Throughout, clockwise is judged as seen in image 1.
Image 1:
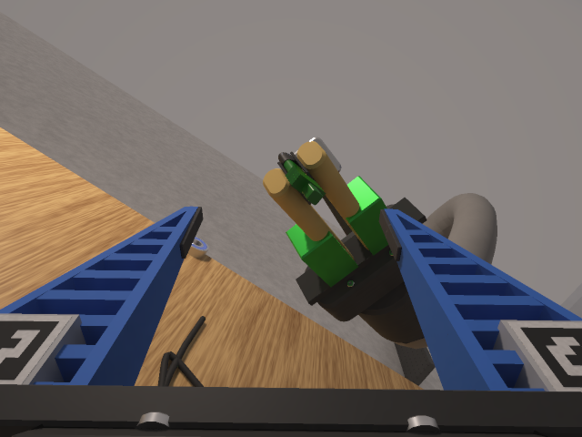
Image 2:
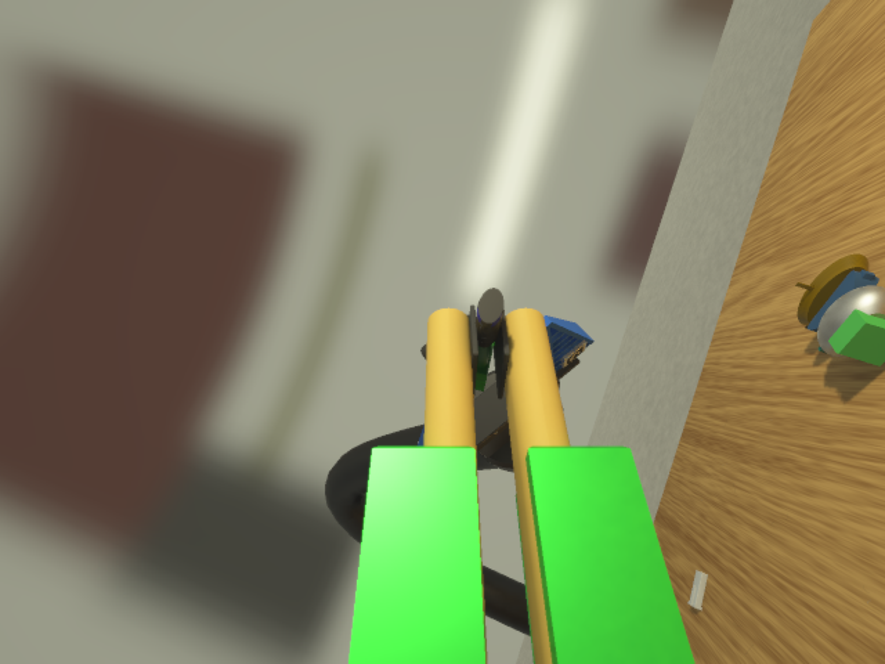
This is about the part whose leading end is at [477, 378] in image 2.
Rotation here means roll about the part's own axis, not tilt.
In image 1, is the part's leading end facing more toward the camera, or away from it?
Toward
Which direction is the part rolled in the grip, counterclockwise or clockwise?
Counterclockwise
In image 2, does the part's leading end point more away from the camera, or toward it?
Away
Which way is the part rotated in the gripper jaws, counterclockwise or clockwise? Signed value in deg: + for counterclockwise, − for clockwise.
14
